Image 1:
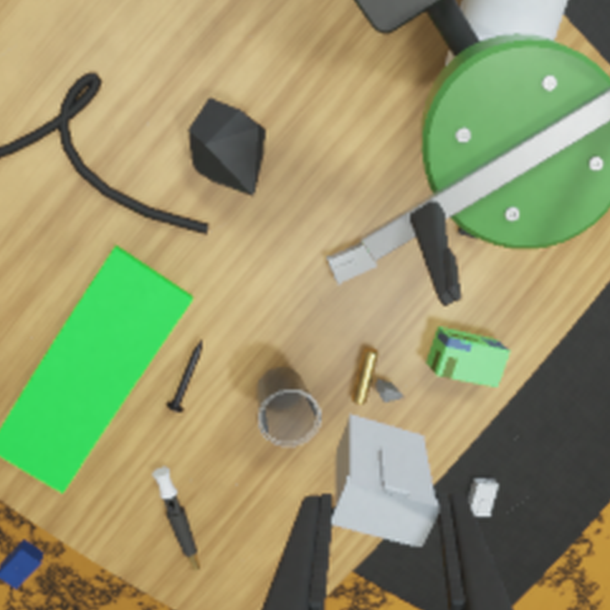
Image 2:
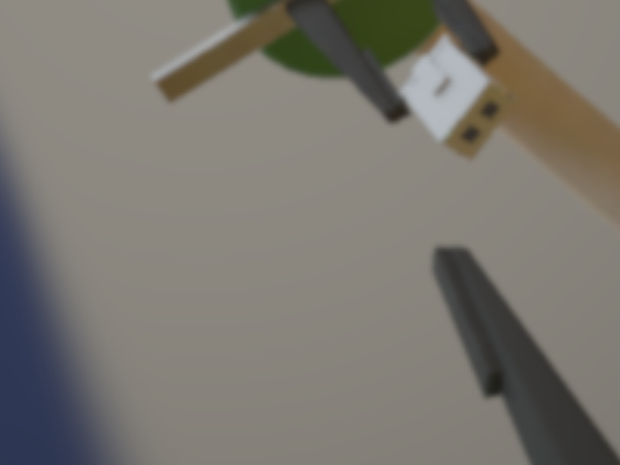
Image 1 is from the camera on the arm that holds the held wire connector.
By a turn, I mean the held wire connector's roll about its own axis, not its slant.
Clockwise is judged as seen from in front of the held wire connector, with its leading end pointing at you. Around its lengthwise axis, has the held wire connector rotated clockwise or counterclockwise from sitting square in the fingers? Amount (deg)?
Counterclockwise, 21 deg

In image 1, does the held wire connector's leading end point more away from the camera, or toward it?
Away

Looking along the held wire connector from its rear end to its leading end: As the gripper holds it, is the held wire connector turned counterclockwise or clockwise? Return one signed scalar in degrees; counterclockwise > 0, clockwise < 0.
-21
